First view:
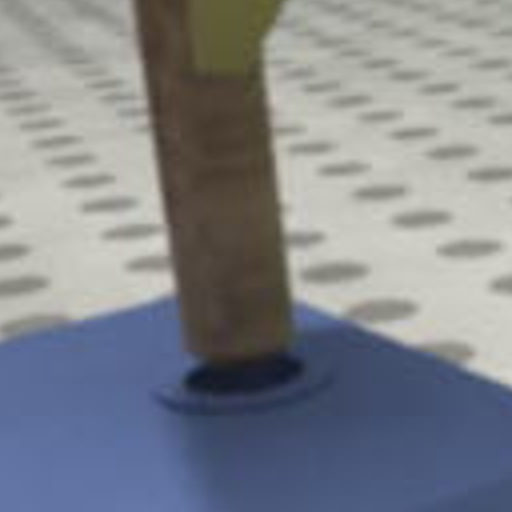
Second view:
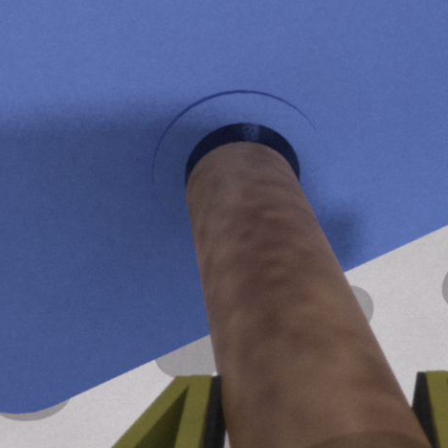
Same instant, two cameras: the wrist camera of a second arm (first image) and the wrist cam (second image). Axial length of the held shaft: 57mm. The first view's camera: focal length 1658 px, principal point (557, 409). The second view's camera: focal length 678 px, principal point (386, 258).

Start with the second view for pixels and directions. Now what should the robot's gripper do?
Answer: Shift the held shaft 0.9 mm right. Then guide it straight in.
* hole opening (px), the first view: (244, 373)
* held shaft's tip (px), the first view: (241, 353)
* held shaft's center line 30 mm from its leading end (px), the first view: (212, 130)
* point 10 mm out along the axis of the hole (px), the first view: (234, 302)
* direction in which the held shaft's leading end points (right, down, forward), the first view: [0.06, 0.93, 0.37]
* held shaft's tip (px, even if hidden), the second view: (240, 187)
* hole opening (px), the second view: (243, 177)
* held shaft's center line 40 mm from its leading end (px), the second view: (302, 372)
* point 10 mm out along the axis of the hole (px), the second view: (255, 208)
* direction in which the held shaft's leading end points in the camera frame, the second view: [-0.31, -0.51, 0.80]
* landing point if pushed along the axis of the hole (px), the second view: (237, 177)
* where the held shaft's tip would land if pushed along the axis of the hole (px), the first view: (245, 375)

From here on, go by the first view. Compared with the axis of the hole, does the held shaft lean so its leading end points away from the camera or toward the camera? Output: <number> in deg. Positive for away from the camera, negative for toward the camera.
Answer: 0.6
